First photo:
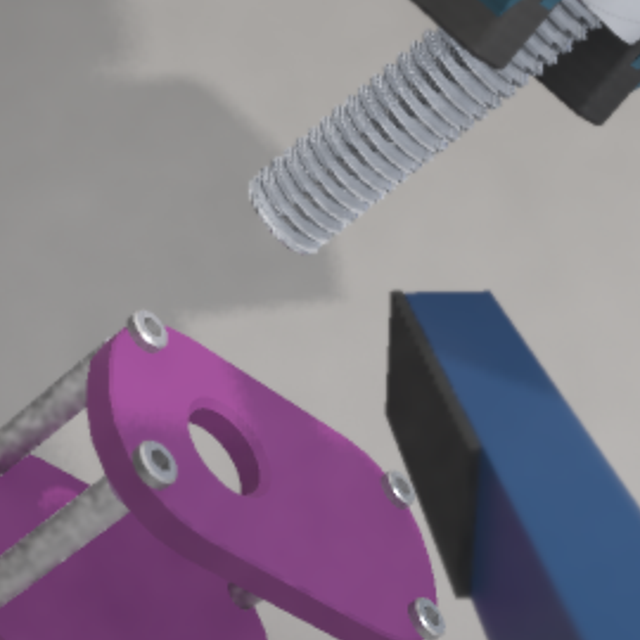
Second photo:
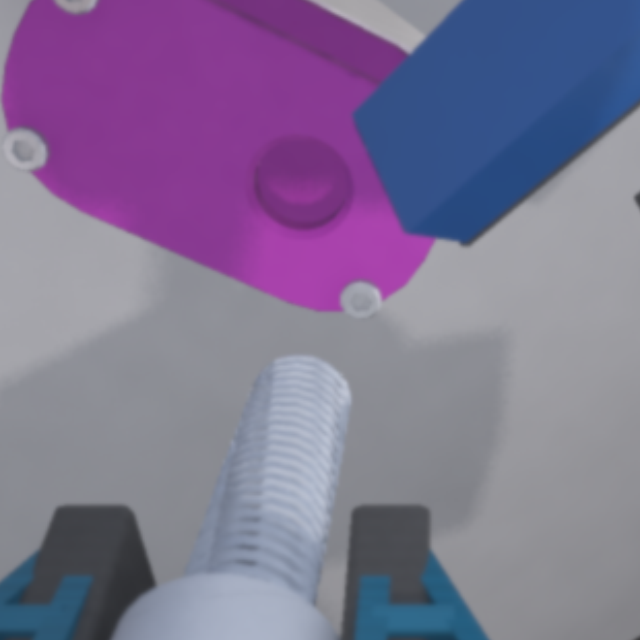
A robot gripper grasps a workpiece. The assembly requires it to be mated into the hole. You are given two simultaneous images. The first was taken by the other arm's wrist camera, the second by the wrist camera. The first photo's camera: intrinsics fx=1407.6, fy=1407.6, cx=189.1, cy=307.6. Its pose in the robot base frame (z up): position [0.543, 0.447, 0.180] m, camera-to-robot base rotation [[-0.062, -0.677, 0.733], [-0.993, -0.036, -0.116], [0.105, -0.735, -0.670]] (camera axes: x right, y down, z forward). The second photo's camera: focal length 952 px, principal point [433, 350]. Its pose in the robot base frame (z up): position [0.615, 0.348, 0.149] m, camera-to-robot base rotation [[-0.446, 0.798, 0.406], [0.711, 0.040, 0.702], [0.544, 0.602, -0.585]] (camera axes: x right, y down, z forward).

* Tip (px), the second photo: [301, 396]
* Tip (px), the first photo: [280, 217]
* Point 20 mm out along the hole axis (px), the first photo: [352, 356]
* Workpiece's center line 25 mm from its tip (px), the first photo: [443, 84]
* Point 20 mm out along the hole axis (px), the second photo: [276, 242]
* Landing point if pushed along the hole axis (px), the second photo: [320, 321]
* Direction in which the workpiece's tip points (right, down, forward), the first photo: [-0.69, 0.56, 0.46]
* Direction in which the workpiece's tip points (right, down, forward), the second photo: [0.01, -0.45, 0.89]
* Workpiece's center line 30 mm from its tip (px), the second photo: [258, 557]
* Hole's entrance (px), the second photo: [299, 188]
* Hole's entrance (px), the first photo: [230, 446]
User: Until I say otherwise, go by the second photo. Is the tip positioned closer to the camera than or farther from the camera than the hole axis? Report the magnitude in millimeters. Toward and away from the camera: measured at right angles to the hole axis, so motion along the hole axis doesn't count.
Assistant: Farther, 17.5 mm
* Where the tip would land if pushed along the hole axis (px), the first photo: [162, 314]
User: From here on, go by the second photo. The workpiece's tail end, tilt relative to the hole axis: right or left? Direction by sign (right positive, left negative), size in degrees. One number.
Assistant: -0.5
